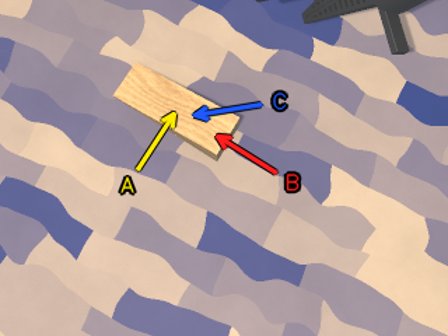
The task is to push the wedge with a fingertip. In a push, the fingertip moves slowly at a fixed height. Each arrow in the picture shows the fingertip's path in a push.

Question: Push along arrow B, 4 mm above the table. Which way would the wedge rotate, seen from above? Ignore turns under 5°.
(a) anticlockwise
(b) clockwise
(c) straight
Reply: c
